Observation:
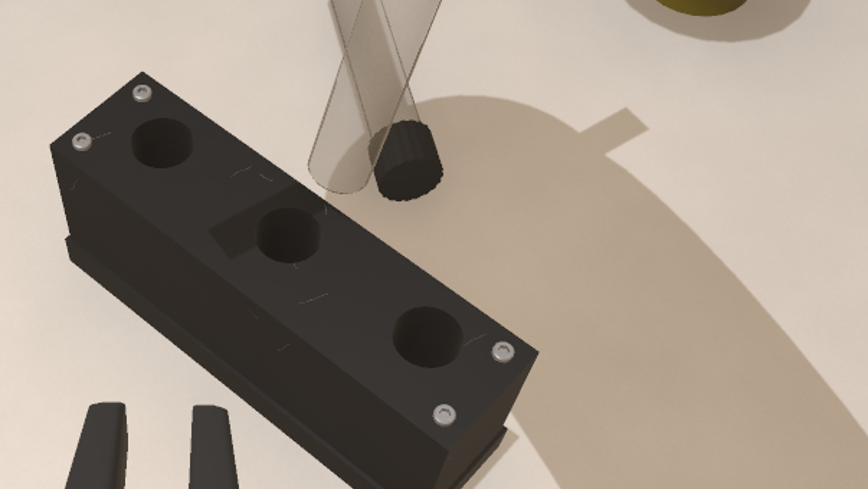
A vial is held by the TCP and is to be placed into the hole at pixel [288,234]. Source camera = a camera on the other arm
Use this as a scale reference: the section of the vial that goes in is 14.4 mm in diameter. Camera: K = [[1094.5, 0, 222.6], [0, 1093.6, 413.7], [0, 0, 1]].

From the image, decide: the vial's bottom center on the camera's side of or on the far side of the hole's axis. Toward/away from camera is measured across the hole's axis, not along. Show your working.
Bottom at (337, 173), hole at (288, 234)
Gap along the axis ≈ 4.2 mm
Pushed straight in, it lands at (336, 184)
Its miss has a component of 54.1 px away from the camera
Scale that way ≈ 3.59 px/mm
Offset = 54.1 / 3.59 = 15.1 mm
So: Far side

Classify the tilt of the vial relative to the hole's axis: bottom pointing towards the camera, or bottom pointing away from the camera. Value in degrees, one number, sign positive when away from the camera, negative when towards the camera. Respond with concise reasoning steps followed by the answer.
Bottom at (337, 173)
30 mm back along its center line: (377, 65)
If it were straight, that would be at (349, 76)
The difference has a component of 15.5 px away from the camera
At about 3.73 px/mm, that's 15.5 / 3.73 = 4.2 mm
Its upper end leans asin(4.2 / 30) = 8° that way, so its bottom points towards the camera
So: -8

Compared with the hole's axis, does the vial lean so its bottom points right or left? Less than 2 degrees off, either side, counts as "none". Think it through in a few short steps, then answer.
Bottom at (337, 173)
30 mm back along its center line: (377, 65)
If it were straight, that would be at (349, 76)
The difference has a component of 26.5 px right
At about 4.99 px/mm, that's 26.5 / 4.99 = 5.3 mm
Its upper end leans asin(5.3 / 30) = 10° that way, so its bottom points left
So: Left

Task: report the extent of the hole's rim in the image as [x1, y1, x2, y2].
[254, 207, 322, 263]

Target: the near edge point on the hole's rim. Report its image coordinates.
(285, 262)

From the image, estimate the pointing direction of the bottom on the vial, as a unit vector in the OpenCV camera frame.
[-0.18, 0.54, 0.82]

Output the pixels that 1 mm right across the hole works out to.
4.5

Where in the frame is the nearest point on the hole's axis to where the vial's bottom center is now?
(289, 223)

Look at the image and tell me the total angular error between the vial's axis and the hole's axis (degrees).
13 degrees
